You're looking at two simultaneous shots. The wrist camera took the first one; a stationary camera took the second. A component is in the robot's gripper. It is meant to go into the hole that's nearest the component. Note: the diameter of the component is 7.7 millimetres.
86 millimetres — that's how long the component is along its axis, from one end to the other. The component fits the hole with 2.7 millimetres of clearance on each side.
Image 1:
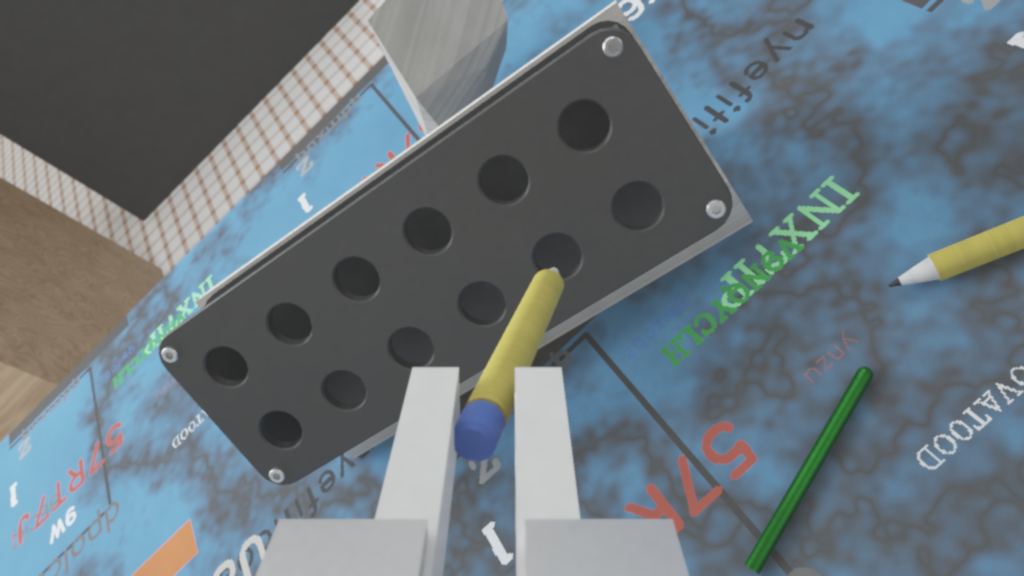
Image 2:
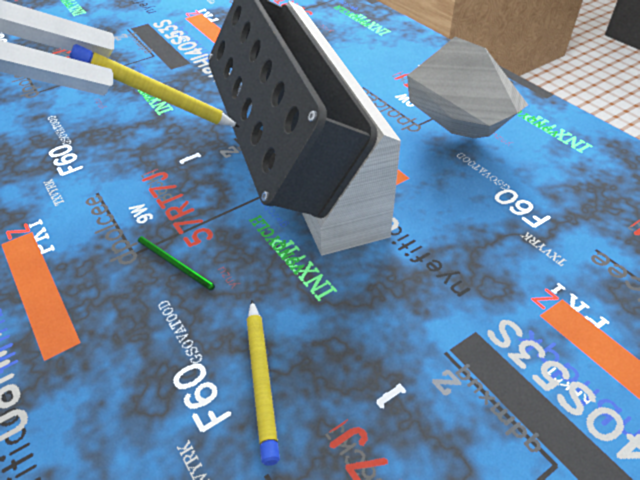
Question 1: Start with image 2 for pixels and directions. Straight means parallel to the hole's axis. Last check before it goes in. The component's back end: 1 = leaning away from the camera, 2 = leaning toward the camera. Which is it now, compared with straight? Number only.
1

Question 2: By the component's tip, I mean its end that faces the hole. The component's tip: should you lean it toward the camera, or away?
away

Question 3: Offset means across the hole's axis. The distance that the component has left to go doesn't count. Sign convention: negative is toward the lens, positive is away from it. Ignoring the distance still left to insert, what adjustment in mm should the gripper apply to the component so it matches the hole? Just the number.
0.8

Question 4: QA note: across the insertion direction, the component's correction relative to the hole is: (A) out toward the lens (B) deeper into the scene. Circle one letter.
B

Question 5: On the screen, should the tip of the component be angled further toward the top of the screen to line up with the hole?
Yes
